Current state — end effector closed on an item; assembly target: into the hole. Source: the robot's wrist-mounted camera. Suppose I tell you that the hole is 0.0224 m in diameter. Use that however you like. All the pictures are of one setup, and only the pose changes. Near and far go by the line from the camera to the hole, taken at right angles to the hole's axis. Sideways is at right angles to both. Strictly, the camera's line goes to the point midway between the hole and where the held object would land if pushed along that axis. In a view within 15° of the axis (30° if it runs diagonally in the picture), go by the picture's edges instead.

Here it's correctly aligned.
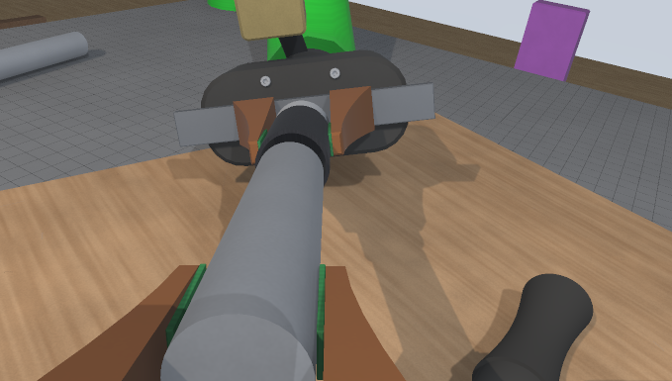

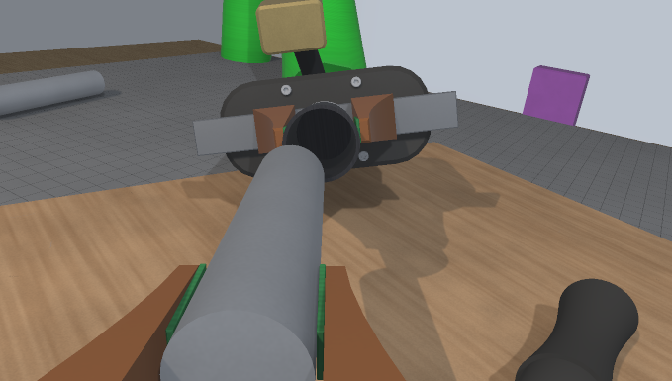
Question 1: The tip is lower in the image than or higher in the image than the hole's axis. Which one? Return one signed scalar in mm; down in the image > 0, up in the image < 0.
10
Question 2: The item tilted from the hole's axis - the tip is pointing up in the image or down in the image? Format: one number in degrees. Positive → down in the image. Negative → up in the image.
-7
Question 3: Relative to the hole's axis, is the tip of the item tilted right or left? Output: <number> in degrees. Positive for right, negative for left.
0
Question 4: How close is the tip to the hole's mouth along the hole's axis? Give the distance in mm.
Can't tell exactly when looking along the axis: about 0 to 11 mm. A side view would settle it.

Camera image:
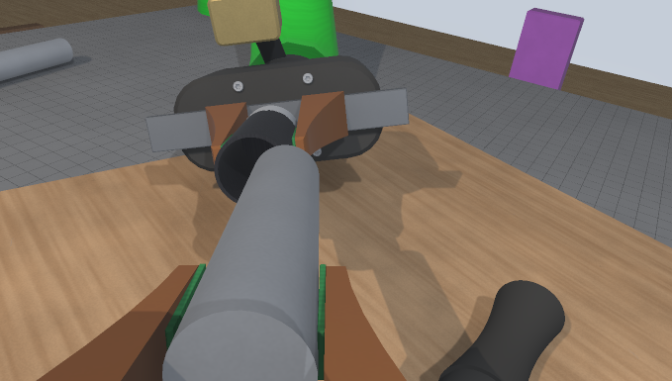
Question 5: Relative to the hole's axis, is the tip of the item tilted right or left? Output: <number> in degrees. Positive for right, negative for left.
-1
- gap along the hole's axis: 7 mm

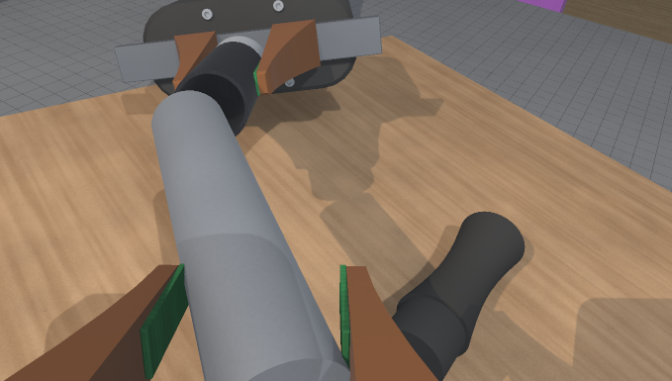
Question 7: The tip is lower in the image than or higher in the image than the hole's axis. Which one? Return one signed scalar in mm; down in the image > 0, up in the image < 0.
-1
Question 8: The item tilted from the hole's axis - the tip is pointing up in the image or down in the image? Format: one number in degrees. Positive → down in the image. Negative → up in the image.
-7
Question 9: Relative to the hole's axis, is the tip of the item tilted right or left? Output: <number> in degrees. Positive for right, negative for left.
-20
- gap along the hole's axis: 21 mm

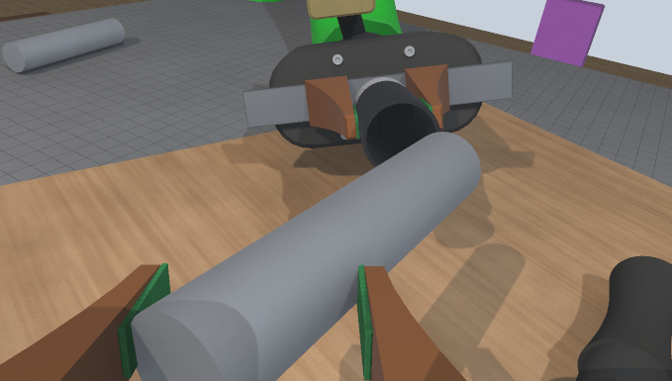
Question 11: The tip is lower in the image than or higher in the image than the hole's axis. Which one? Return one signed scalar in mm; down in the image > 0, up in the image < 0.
5
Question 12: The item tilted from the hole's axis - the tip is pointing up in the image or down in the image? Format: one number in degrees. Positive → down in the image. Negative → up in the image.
-5
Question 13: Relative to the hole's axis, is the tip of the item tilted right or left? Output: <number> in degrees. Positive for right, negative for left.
33
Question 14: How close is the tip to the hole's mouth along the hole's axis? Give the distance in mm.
Can't tell exactly when looking along the axis: about 6 to 25 mm. A side view would settle it.

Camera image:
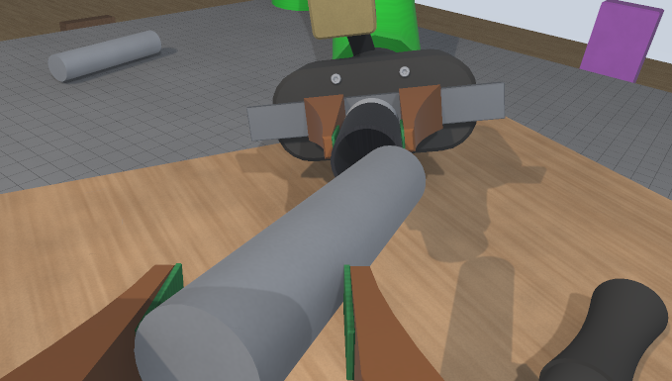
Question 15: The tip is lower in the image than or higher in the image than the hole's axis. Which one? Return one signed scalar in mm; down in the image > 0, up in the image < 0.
0
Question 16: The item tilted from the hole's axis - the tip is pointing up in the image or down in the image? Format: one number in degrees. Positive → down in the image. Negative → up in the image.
0
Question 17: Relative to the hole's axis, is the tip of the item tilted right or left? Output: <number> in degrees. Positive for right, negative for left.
16
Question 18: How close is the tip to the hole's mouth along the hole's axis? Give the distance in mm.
Can't tell exactly when looking along the axis: about 8 to 28 mm. A side view would settle it.
